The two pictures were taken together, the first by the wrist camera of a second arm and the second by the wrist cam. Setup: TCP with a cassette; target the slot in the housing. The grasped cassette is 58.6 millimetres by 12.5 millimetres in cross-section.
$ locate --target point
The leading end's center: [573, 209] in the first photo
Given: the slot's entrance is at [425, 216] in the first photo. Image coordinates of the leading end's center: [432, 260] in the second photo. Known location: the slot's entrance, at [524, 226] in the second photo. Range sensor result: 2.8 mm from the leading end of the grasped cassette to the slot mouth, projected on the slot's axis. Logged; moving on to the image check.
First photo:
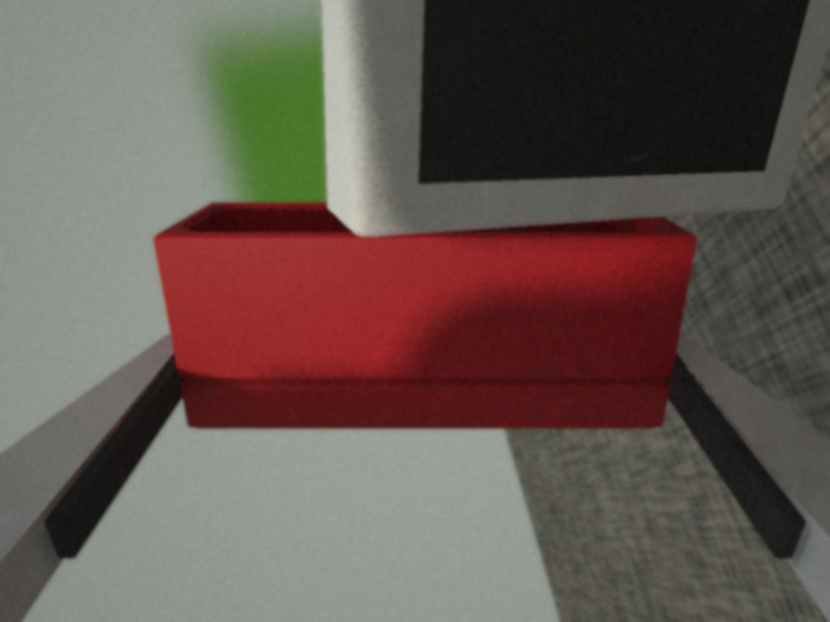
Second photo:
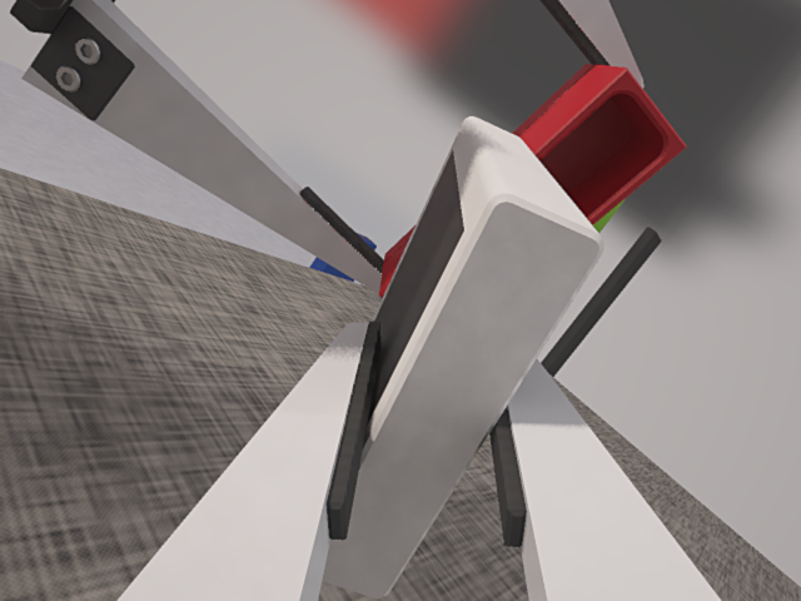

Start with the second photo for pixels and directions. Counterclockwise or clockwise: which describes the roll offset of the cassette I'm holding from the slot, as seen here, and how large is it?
Counterclockwise, 22°.
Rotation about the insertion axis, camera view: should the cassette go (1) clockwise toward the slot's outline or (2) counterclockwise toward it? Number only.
1
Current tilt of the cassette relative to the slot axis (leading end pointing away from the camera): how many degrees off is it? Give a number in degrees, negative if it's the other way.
0
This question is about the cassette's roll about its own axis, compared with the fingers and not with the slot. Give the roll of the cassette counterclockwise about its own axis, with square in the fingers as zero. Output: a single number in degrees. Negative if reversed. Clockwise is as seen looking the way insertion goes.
-23
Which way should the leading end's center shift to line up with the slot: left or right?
right
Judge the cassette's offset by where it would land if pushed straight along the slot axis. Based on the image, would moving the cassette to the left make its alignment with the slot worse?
Yes
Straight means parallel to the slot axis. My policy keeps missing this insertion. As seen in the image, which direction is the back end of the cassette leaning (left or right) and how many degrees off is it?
Left, 2 degrees
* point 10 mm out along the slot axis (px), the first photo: [425, 141]
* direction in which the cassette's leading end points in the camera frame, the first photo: [-0.04, 0.92, 0.39]
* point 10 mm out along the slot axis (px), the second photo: [533, 241]
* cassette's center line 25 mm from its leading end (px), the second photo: [431, 314]
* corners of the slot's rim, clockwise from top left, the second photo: [392, 296], [624, 85], [672, 147], [441, 341]
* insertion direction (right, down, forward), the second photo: [0.01, -0.41, 0.91]
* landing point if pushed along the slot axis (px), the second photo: [432, 255]
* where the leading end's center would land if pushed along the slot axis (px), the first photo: [571, 232]
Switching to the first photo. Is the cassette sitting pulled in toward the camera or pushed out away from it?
Pulled in toward the camera, 6 mm.
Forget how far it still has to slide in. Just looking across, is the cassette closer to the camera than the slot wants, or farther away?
closer
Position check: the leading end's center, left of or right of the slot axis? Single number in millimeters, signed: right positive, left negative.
+19
